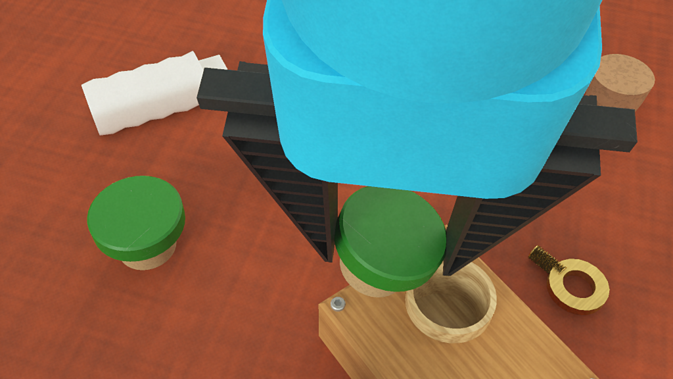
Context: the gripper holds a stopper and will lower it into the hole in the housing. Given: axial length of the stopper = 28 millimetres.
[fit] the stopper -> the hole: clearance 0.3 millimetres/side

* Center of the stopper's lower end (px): [373, 266]
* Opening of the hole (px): [451, 293]
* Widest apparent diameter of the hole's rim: 79 px
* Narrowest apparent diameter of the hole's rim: 66 px
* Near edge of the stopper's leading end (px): [365, 295]
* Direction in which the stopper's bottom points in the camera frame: [-0.24, 0.58, 0.78]
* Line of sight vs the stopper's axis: 35°
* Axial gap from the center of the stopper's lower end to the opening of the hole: 3.4 mm
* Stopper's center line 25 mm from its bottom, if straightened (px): [377, 229]
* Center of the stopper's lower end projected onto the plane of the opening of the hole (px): [372, 270]
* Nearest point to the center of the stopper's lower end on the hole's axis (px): [453, 289]
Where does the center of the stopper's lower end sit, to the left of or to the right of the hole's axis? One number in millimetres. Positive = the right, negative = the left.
-31.9
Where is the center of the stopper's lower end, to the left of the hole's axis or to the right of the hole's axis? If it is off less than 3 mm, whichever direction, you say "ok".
Left
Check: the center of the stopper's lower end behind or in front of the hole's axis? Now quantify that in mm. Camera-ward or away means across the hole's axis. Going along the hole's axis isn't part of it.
Behind, 2.2 mm
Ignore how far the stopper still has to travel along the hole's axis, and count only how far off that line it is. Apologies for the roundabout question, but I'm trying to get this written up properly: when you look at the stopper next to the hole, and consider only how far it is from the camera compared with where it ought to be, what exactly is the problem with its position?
It's too far from the camera
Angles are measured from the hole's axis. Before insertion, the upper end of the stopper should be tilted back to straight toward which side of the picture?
Left
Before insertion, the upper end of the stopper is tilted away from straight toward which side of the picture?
Right
